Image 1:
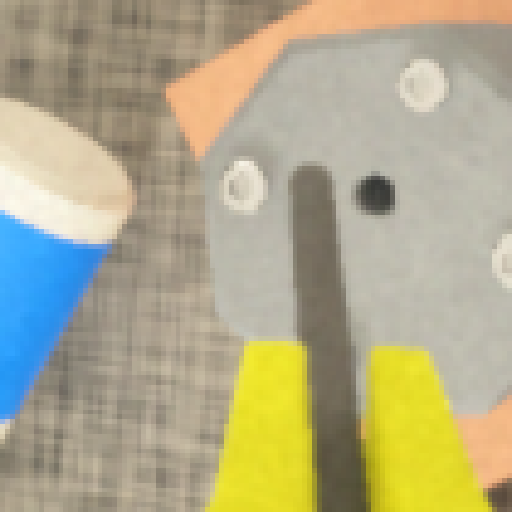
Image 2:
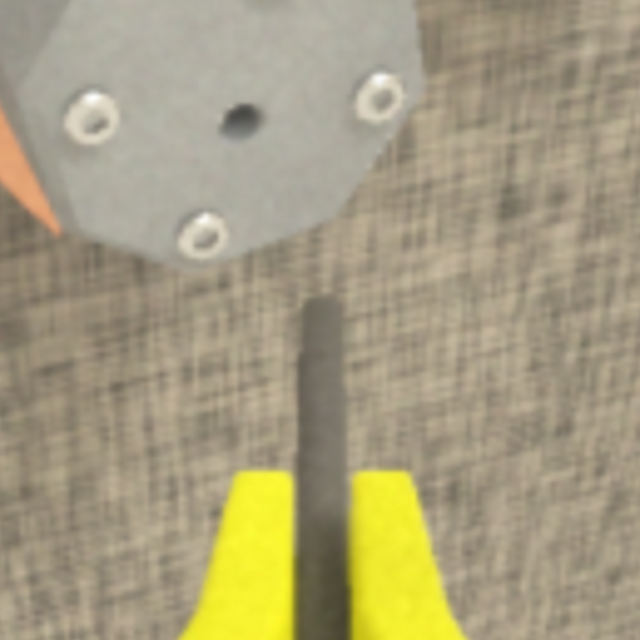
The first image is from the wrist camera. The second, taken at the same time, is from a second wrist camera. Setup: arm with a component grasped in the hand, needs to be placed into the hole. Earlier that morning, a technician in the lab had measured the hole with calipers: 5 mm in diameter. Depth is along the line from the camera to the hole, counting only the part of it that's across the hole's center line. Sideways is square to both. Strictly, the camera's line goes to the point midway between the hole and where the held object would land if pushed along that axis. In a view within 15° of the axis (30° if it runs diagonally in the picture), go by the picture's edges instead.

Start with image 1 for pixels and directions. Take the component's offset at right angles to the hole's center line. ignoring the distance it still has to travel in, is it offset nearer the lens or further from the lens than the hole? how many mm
nearer the lens, 3.1 mm

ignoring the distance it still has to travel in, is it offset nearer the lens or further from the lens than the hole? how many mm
nearer the lens, 3.1 mm

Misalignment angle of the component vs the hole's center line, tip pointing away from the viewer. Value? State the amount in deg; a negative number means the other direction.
16

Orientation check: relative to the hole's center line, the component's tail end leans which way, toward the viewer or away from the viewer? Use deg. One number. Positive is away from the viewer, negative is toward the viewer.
-16
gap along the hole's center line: 29.7 mm
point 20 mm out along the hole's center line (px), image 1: (320, 208)

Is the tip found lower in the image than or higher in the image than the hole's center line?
higher
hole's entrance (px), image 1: (374, 194)
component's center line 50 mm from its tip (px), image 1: (330, 427)
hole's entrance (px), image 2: (242, 125)

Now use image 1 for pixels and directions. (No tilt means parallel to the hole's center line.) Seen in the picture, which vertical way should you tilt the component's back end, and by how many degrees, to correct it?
Up, 23°

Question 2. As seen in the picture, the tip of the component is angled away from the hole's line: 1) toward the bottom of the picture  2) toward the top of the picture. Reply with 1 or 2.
2
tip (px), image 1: (310, 182)
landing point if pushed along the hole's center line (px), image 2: (225, 156)
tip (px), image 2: (322, 313)
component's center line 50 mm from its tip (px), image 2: (322, 550)
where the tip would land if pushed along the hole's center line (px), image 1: (393, 165)

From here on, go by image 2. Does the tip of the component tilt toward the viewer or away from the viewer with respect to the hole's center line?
away

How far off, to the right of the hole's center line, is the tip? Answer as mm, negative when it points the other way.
-3.5

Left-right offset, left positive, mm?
3.5 mm
